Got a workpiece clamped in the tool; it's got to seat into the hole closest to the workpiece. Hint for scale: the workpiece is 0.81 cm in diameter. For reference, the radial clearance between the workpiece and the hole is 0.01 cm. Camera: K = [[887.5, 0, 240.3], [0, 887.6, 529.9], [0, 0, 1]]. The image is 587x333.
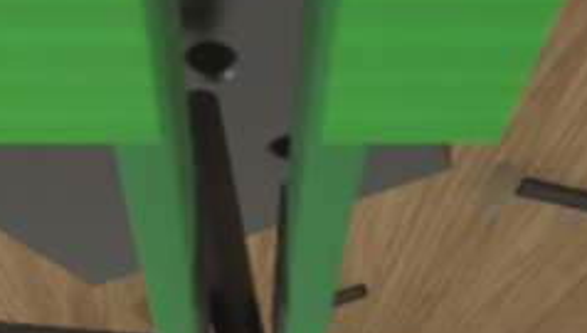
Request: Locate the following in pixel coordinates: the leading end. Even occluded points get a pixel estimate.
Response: (195, 105)
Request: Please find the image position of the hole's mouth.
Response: (210, 62)
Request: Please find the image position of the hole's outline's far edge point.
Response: (210, 79)
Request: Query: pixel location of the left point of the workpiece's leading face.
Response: (171, 108)
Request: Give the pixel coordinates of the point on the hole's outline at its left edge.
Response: (186, 61)
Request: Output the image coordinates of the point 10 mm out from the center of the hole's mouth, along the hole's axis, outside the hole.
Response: (210, 114)
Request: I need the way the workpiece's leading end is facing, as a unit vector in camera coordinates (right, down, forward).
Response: [-0.18, -0.97, 0.19]
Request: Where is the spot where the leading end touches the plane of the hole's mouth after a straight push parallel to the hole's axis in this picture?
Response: (196, 62)
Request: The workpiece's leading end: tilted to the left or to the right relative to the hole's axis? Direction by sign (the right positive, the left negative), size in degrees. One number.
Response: -10
